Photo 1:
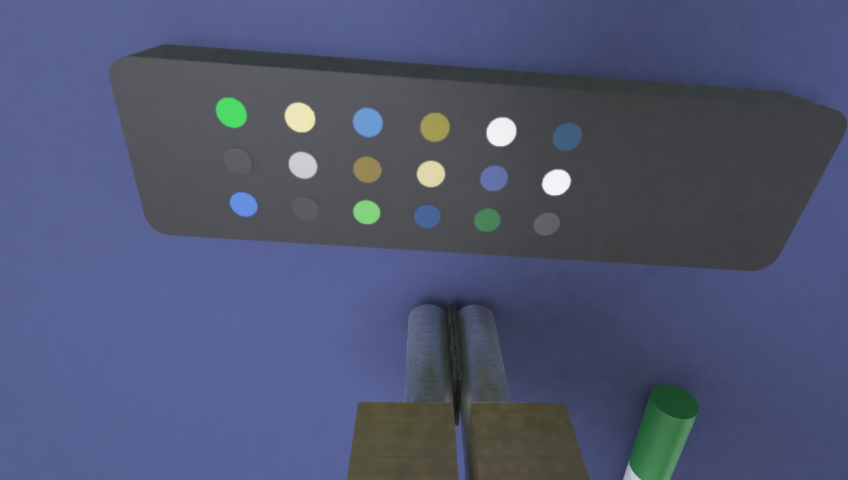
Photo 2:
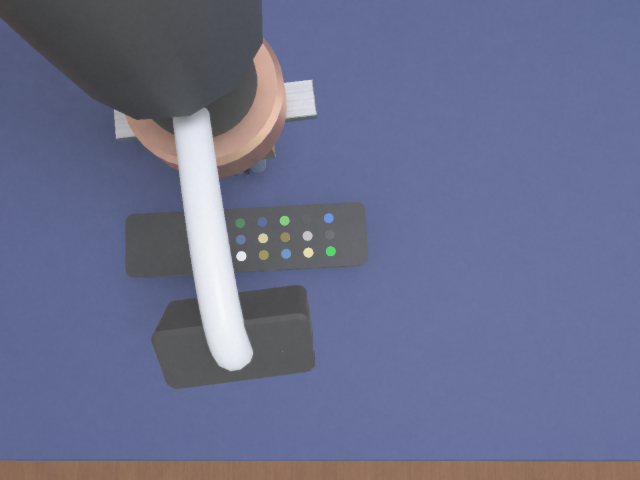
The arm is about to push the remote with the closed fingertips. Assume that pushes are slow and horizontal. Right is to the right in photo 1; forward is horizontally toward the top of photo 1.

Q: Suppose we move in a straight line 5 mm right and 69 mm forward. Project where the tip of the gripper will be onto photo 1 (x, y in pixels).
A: (476, 132)

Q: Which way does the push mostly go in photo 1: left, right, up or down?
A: up

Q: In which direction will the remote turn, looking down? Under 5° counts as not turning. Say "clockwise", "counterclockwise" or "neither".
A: neither
